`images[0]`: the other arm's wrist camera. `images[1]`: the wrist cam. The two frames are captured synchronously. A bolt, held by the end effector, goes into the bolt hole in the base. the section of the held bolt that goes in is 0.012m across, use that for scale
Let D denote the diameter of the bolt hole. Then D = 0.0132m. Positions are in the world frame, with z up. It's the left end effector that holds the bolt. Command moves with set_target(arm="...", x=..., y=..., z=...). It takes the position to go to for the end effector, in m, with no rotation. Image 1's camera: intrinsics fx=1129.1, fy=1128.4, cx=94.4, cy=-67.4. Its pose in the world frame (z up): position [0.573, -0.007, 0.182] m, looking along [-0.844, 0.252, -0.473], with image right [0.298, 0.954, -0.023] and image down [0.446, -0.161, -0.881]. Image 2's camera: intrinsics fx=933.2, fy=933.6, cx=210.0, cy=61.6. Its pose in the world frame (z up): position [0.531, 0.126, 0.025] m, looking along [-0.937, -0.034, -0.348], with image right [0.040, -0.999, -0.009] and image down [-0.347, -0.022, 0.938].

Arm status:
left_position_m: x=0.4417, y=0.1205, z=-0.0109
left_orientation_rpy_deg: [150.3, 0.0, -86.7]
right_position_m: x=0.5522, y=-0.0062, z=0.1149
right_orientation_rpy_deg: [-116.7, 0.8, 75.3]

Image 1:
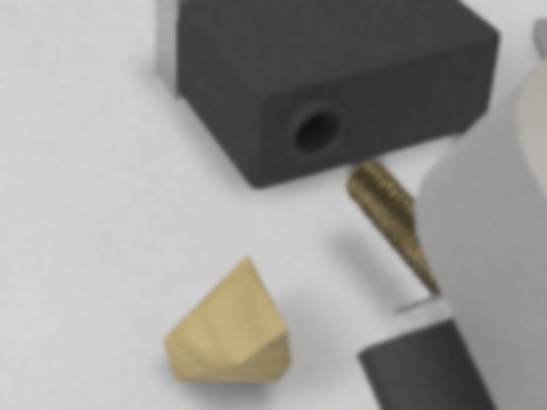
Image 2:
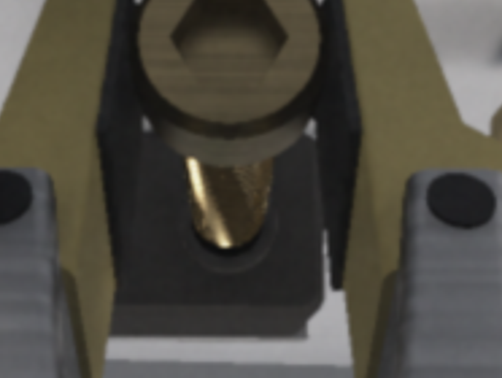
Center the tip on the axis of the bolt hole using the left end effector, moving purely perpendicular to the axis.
set_target(arm="left", x=0.4417, y=0.1207, z=-0.0134)
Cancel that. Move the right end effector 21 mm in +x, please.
set_target(arm="right", x=0.5732, y=-0.0062, z=0.1149)
